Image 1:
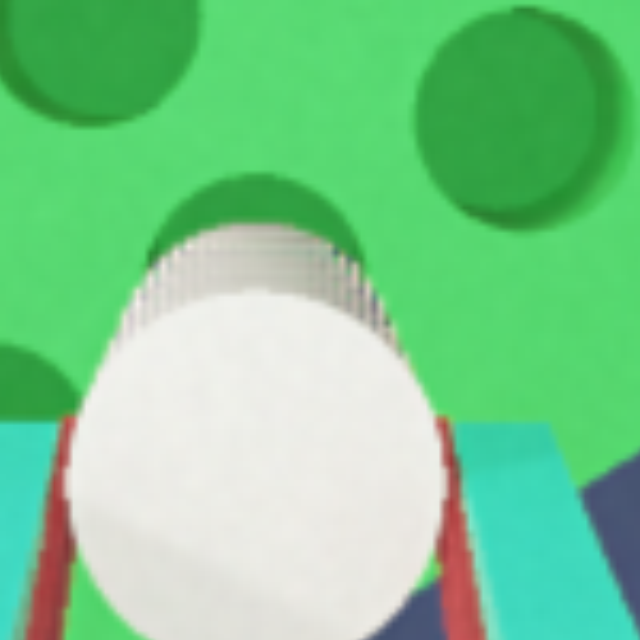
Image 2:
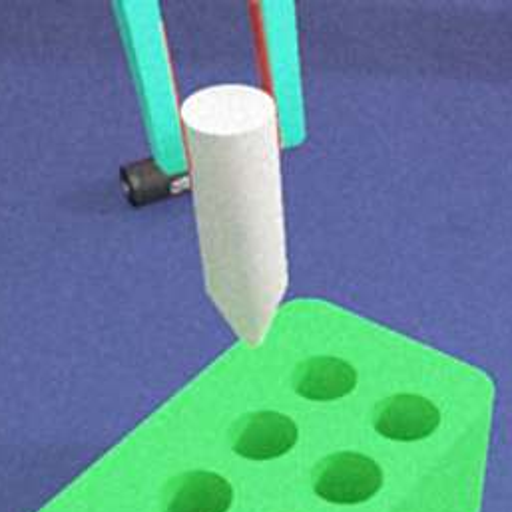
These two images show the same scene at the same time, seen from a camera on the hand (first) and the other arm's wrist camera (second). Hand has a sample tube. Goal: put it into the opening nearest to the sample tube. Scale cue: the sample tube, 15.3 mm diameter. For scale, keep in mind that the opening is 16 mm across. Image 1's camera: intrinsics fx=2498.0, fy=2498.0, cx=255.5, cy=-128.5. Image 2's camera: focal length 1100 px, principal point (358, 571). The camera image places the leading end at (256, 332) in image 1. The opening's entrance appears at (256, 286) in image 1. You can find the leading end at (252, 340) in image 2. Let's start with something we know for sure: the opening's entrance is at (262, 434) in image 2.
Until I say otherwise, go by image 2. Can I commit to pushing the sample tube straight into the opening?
Yes. It's lined up and straight, so guide it straight in.
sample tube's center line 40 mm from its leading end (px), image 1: (256, 445)
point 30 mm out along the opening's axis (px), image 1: (256, 340)
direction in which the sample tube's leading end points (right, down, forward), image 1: [0.00, 0.06, 1.00]
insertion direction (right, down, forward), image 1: [0.00, 0.06, 1.00]
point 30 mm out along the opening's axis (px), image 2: (250, 325)
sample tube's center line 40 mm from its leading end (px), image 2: (233, 157)
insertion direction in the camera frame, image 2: [0.01, 0.62, 0.78]
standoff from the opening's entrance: 26 mm
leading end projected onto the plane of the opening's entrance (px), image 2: (262, 434)
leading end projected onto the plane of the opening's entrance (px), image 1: (256, 286)
